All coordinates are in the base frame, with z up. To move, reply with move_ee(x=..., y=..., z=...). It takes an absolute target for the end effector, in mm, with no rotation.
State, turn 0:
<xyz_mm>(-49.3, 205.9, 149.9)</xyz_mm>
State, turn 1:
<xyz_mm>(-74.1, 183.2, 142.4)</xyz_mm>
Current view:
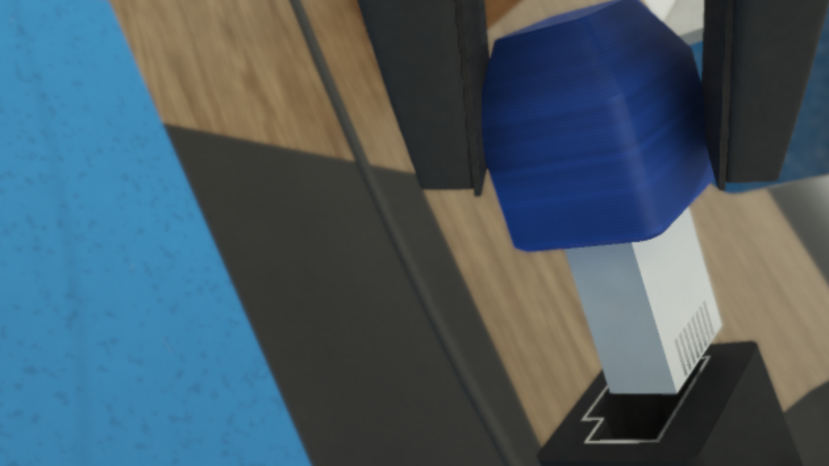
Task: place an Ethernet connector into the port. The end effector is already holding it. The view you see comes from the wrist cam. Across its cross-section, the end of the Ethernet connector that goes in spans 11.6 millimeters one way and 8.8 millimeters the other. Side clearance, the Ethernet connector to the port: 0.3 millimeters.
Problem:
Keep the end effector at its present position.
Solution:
move_ee(x=-74.1, y=183.2, z=142.4)
